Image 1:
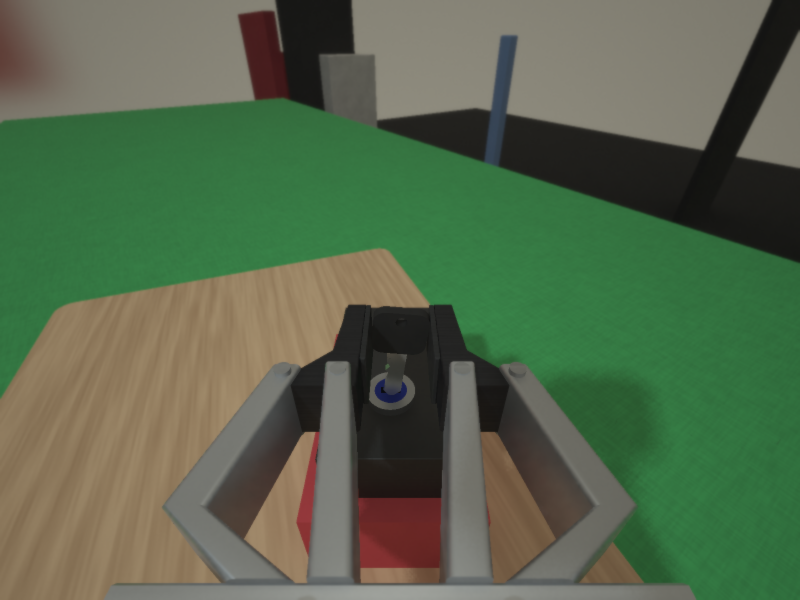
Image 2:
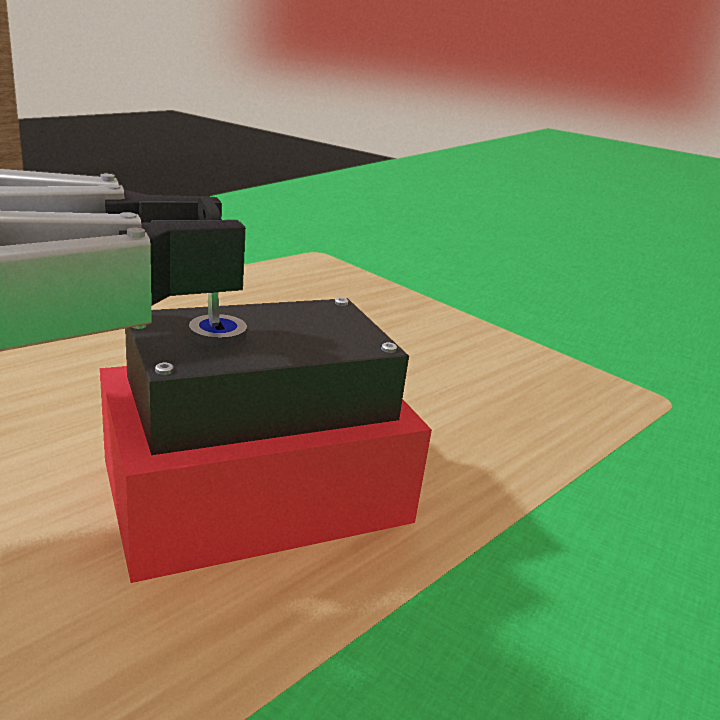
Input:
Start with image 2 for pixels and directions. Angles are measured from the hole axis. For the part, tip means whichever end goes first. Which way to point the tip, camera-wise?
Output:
Toward the camera.
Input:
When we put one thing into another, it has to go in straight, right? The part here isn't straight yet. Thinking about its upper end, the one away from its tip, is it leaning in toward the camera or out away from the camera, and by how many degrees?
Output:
In toward the camera, 7 degrees.
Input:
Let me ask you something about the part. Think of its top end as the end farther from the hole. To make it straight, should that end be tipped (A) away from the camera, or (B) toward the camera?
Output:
A
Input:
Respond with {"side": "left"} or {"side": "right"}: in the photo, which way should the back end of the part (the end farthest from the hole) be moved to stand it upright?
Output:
{"side": "right"}
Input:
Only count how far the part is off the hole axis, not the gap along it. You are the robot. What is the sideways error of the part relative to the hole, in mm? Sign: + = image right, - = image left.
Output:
-1.5 mm
